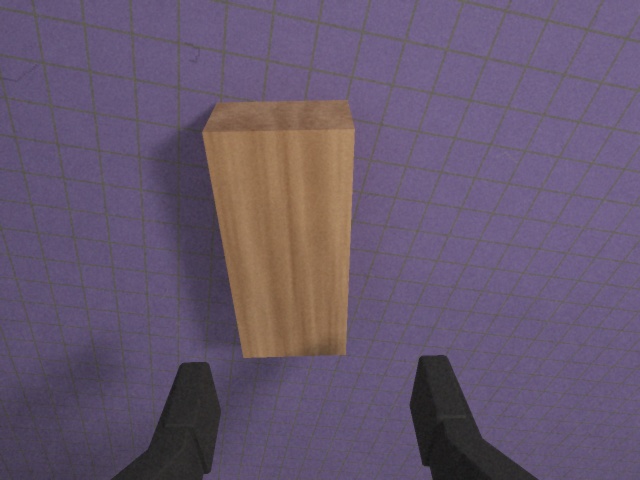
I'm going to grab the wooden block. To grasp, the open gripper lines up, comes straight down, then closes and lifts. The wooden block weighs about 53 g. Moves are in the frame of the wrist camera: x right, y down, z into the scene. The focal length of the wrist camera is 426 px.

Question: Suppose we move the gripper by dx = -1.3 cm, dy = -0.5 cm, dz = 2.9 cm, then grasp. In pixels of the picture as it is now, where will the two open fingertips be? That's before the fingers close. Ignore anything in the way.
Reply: (201, 348) and (363, 343)

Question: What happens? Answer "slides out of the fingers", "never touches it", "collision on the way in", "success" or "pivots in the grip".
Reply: never touches it
